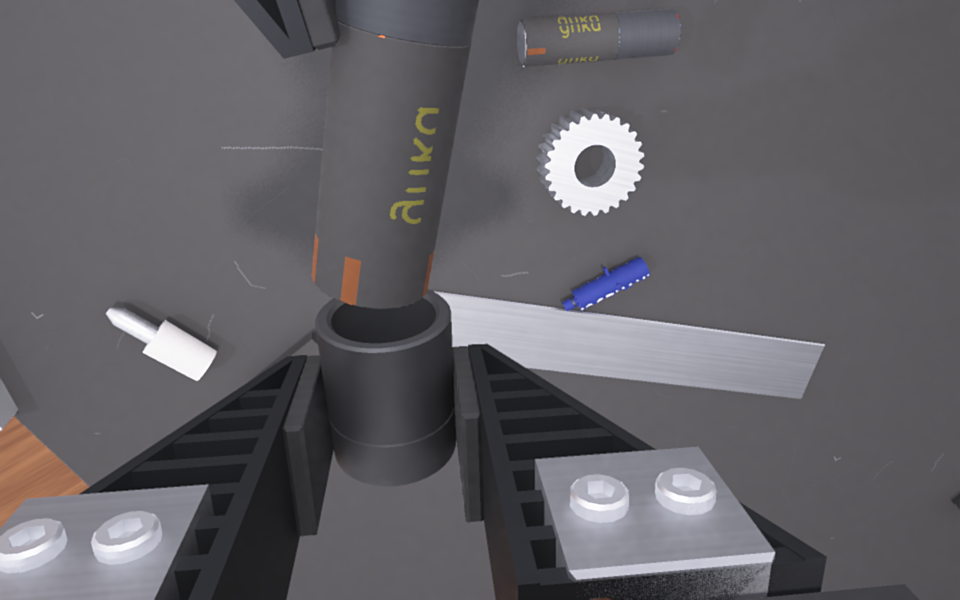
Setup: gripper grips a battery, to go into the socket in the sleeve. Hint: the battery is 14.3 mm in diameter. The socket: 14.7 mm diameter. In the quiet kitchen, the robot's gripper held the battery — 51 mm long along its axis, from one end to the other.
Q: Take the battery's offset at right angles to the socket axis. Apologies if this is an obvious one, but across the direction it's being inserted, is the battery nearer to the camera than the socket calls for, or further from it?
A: nearer
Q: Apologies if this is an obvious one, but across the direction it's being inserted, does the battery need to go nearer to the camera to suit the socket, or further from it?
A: further
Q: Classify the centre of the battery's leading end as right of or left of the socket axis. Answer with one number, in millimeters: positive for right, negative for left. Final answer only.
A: -1
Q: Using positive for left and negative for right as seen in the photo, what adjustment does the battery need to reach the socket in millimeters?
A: -1 mm
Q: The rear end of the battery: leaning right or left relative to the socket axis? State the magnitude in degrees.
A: 12° right
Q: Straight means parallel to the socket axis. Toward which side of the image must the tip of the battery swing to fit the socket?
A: Right
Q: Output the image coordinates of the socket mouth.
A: (383, 313)
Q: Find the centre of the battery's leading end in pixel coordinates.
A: (370, 281)
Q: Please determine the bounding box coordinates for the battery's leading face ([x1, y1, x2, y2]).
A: [311, 256, 426, 310]
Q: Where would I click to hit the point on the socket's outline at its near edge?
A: (386, 340)
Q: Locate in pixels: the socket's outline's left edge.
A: (330, 318)
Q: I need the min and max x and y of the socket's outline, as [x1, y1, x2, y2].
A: [330, 288, 435, 341]
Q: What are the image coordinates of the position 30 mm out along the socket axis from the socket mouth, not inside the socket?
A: (363, 95)
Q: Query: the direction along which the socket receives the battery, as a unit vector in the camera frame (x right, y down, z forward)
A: [0.01, 0.87, 0.49]
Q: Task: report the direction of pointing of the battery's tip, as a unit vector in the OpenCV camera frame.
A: [-0.19, 0.87, 0.46]
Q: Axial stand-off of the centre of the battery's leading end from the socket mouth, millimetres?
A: 9 mm
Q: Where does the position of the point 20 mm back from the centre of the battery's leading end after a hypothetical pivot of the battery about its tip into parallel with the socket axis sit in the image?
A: (353, 120)
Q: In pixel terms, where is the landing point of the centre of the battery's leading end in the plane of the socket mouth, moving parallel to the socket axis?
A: (376, 343)
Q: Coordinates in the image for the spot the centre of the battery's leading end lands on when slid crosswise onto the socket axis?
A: (378, 254)
